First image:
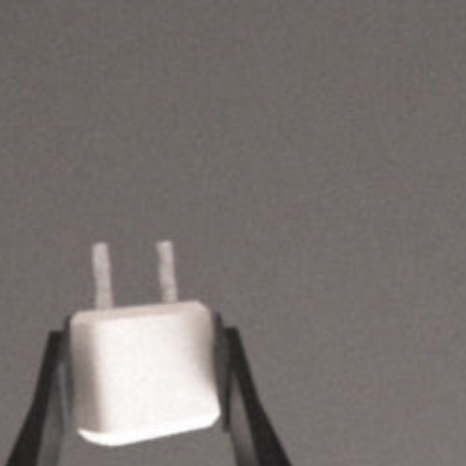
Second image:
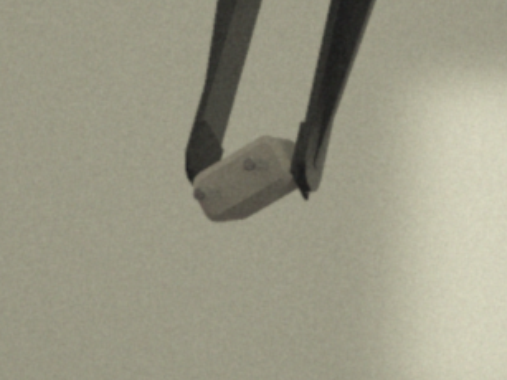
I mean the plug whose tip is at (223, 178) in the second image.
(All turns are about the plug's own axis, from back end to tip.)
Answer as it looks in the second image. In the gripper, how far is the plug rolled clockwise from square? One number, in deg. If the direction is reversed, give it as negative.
-31
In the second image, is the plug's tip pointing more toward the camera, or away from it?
toward
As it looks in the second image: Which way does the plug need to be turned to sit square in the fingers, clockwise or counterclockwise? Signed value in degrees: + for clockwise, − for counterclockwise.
+31
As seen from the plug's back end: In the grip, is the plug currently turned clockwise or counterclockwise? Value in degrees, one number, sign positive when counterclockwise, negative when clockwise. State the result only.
-31
